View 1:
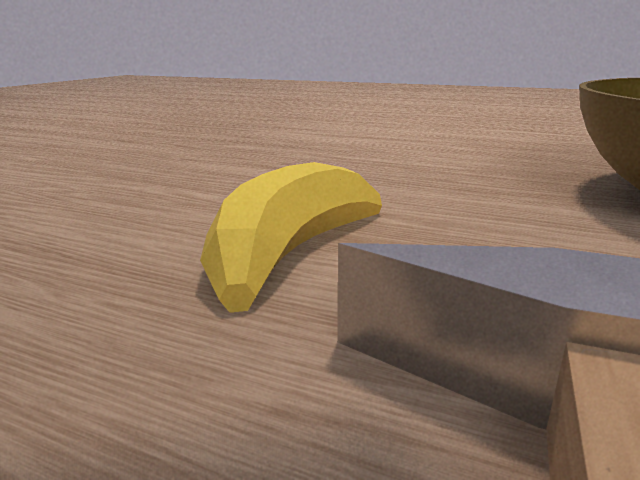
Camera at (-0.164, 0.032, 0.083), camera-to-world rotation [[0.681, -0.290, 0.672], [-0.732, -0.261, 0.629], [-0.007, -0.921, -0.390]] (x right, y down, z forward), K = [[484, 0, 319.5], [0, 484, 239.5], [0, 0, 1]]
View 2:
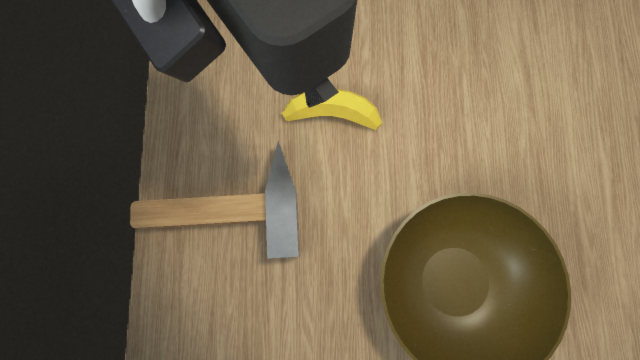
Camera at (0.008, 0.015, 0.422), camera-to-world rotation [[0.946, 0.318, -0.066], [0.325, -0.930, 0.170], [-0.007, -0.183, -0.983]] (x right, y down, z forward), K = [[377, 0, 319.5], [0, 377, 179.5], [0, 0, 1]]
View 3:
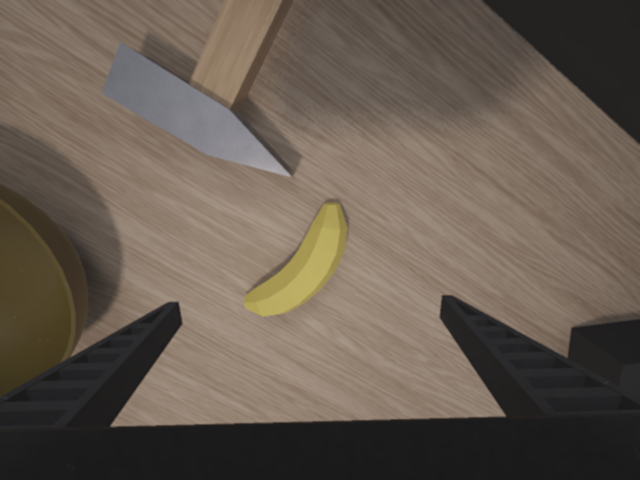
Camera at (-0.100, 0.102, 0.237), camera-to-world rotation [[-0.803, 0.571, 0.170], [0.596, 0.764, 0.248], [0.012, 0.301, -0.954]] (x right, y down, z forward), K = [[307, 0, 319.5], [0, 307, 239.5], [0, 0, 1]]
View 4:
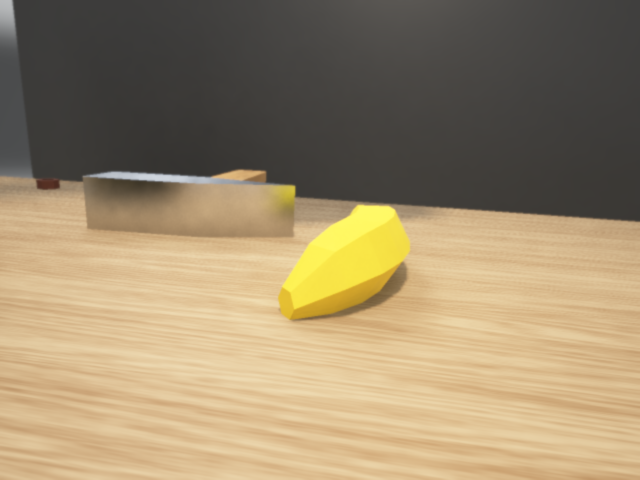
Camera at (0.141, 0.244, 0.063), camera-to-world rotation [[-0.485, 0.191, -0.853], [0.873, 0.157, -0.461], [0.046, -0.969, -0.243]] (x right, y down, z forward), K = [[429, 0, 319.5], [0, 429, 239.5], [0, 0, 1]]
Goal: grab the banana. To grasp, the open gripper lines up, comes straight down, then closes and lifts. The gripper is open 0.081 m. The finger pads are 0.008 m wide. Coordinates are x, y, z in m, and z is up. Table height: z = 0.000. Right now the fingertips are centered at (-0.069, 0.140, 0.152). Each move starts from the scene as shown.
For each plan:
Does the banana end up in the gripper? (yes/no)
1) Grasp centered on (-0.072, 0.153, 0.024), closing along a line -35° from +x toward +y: no
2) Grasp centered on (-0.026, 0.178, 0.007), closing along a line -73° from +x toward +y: yes
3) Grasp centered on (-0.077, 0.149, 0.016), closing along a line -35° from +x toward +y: no
